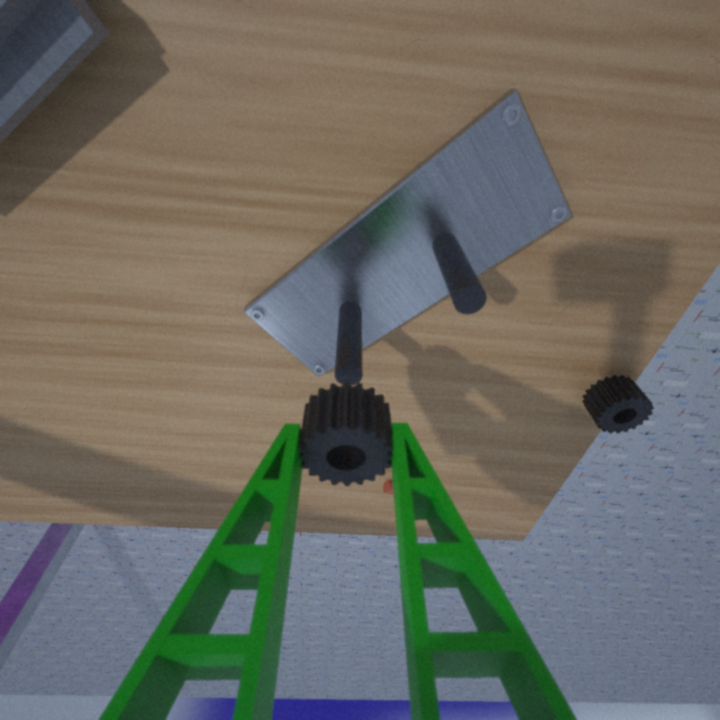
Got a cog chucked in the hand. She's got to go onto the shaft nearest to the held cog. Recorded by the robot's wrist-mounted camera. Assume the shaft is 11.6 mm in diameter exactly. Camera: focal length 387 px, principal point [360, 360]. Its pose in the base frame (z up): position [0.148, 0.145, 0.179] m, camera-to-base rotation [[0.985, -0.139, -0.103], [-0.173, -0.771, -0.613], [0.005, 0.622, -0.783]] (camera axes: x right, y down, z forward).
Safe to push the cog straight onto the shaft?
Yes. It's lined up and straight, so push it straight on.
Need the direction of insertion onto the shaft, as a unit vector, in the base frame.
[0.00, 0.00, -1.00]
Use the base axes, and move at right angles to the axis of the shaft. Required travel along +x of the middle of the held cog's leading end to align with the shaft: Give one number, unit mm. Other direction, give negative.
0.0
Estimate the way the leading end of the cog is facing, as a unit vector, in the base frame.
[0.00, 0.00, -1.00]
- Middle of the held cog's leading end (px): [347, 413]
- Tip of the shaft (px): [348, 375]
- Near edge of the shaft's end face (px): [348, 364]
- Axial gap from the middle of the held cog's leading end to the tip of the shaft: 21.7 mm
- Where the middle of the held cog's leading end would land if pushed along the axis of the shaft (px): [348, 374]
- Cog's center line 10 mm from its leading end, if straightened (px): [346, 434]
